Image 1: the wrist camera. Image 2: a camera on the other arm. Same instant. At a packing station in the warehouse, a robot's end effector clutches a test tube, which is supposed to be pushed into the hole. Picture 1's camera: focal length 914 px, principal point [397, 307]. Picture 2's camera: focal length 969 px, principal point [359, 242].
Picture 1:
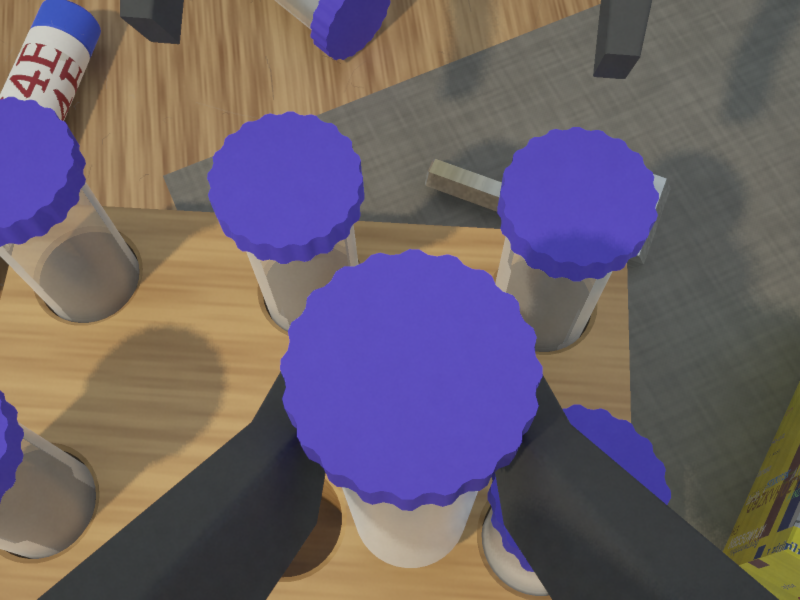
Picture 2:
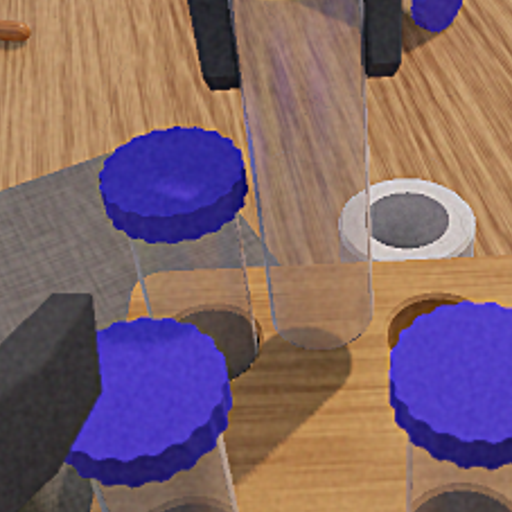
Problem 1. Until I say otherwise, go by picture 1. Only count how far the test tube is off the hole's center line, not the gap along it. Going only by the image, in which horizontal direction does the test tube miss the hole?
Rightward
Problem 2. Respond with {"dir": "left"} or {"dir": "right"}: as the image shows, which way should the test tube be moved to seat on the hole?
{"dir": "left"}
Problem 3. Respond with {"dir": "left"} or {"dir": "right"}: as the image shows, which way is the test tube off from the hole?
{"dir": "right"}
